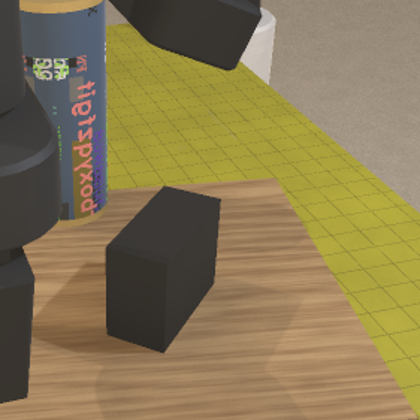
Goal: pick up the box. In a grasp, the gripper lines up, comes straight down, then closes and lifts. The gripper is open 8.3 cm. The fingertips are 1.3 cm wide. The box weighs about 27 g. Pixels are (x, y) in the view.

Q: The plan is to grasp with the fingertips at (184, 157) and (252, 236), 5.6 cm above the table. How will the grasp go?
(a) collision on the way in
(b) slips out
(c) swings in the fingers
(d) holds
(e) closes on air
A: e
